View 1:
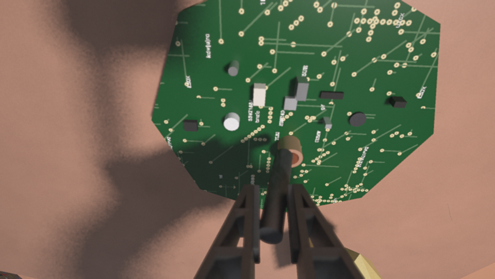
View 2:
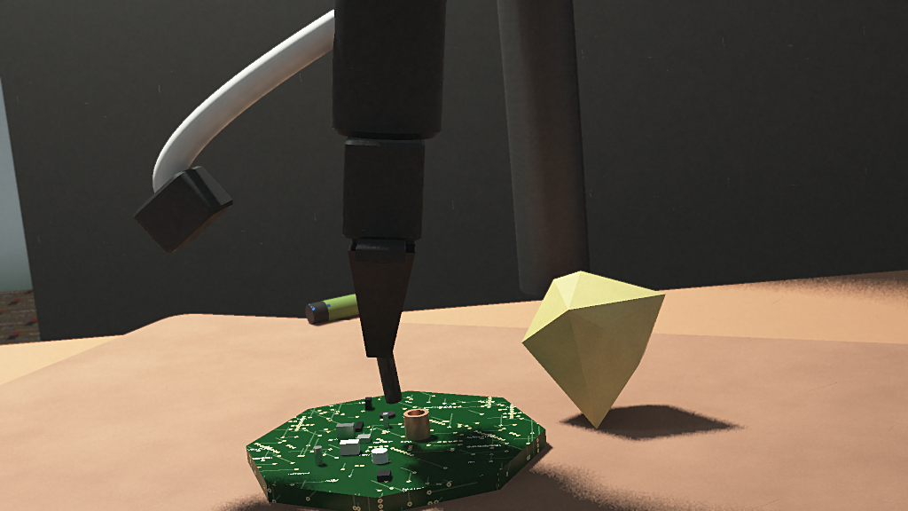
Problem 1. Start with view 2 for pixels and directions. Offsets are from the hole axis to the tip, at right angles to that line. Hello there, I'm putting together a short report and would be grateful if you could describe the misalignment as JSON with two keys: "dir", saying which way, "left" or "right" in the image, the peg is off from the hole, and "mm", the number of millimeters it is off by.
{"dir": "left", "mm": 9.6}

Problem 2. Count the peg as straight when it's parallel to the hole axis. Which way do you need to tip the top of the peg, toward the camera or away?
away

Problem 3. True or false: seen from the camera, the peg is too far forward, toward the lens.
True

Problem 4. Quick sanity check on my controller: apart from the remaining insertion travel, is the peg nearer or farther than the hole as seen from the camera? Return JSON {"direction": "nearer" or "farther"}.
{"direction": "nearer"}

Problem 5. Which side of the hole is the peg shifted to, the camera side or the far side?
The camera side, 3.8 mm.

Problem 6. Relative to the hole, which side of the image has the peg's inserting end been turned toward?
Right

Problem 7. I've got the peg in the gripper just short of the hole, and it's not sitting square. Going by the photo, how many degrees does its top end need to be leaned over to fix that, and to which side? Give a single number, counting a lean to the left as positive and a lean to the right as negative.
-6°
